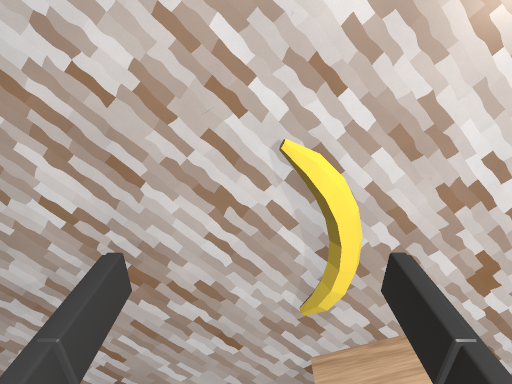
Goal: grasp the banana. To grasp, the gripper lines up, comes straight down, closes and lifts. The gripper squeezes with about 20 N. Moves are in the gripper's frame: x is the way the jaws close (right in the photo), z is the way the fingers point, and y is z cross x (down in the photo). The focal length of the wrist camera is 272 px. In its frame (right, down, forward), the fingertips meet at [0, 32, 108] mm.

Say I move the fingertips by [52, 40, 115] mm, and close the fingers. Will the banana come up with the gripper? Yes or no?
Yes

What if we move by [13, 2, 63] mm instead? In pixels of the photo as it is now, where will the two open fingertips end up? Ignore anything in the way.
[194, 204] and [361, 204]

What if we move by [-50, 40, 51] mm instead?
[96, 267] and [257, 267]
